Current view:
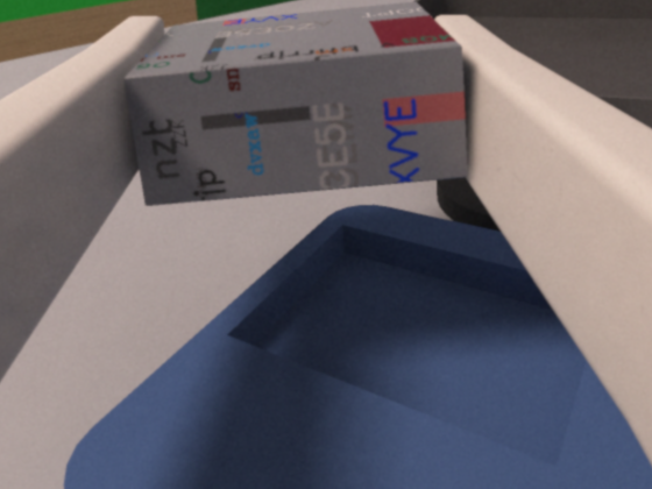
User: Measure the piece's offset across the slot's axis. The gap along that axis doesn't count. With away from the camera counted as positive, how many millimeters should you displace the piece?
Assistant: -3.5 mm

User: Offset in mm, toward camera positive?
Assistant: -3.5 mm

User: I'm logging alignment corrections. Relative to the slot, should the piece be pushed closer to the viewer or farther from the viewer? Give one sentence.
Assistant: It should be pushed closer to the viewer.

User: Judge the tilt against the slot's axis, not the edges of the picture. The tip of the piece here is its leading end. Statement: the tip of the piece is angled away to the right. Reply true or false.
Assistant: true

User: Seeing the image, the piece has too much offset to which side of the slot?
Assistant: The left

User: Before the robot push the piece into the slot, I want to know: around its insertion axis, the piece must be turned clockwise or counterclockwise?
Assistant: Clockwise

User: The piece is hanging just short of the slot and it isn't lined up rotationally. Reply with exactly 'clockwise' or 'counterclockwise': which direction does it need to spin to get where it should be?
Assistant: clockwise
